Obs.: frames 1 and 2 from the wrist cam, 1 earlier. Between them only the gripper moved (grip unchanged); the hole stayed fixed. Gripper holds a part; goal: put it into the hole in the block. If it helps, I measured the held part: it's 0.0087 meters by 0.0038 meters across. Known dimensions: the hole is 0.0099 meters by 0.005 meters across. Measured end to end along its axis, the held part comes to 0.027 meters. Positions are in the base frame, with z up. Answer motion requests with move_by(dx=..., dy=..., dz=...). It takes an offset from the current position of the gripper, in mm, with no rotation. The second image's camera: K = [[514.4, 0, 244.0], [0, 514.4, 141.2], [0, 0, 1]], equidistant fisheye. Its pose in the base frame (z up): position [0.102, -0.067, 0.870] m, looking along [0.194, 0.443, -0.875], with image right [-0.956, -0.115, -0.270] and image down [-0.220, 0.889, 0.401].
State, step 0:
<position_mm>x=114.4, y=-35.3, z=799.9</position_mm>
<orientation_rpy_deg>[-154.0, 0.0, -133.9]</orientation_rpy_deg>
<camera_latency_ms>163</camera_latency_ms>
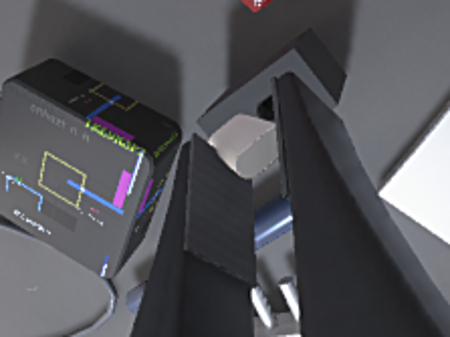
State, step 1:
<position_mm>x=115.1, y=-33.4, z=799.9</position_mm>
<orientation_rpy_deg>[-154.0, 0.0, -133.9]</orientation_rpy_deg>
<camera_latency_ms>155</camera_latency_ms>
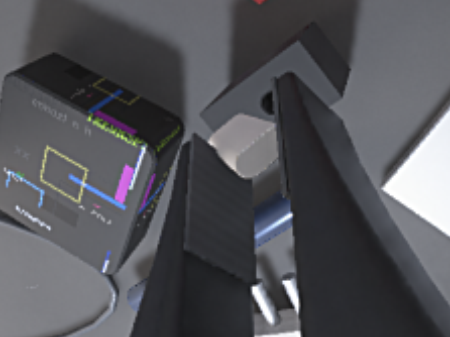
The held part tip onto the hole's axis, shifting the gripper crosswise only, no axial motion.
move_by(dx=-3.1, dy=3.1, dz=0.0)
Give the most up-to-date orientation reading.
[-154.0, 0.0, -133.9]
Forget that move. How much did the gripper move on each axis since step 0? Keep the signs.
x=0.7, y=1.9, z=0.0
